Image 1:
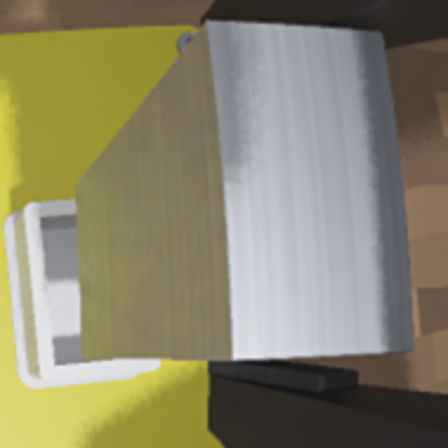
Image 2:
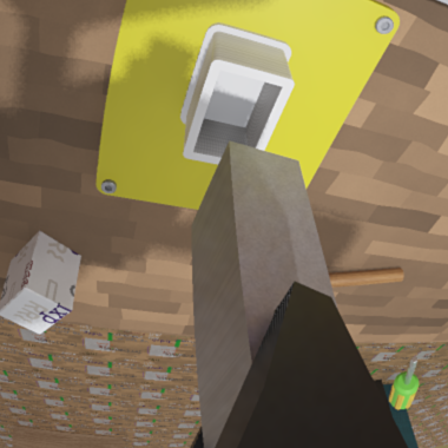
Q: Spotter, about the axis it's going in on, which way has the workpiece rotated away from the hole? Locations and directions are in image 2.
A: Clockwise

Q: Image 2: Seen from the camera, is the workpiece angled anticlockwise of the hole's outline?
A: No
